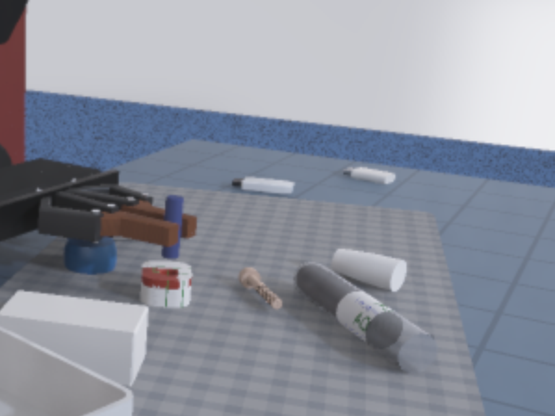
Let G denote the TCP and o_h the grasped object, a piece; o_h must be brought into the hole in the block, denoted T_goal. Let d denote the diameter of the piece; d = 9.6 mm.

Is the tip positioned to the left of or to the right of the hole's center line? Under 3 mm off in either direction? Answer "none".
none
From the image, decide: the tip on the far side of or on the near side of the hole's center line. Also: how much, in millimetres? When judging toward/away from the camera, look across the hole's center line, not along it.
Unclear from this view: probably between 5.0 mm to the near side and 8.0 mm to the far side. I'd look again from closer, or from another side.
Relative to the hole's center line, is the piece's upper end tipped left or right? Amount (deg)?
0°
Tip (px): [170, 256]
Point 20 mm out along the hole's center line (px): [171, 237]
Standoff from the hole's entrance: 8.9 mm
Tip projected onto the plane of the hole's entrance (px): [168, 272]
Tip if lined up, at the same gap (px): [170, 256]
